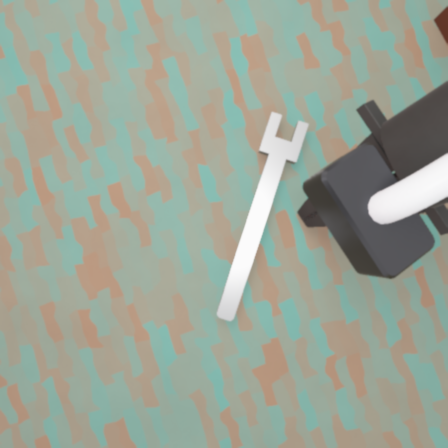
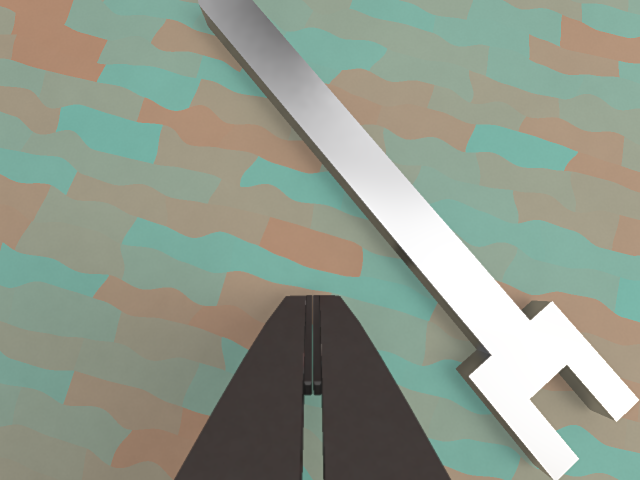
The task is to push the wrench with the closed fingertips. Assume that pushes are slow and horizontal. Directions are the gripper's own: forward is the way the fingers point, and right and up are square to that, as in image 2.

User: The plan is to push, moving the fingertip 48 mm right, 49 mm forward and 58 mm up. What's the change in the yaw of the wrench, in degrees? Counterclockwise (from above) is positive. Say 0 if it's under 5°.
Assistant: -20
